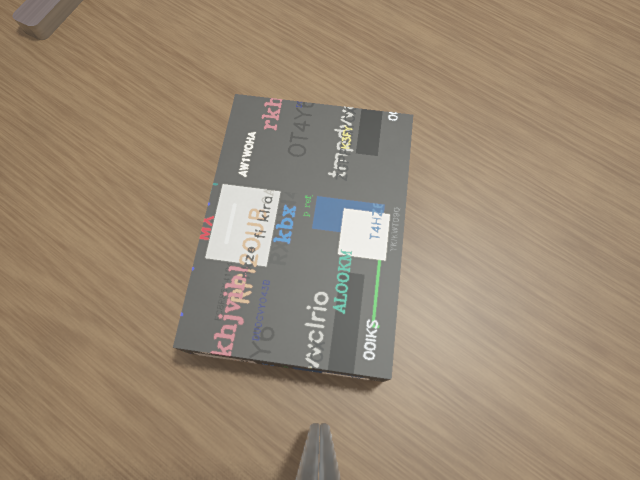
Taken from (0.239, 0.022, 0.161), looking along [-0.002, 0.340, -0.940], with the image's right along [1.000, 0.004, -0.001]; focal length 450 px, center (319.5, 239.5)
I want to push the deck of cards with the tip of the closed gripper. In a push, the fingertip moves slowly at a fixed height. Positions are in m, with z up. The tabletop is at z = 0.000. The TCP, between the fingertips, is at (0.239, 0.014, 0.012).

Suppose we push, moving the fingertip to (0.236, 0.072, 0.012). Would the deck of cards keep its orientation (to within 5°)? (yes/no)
yes
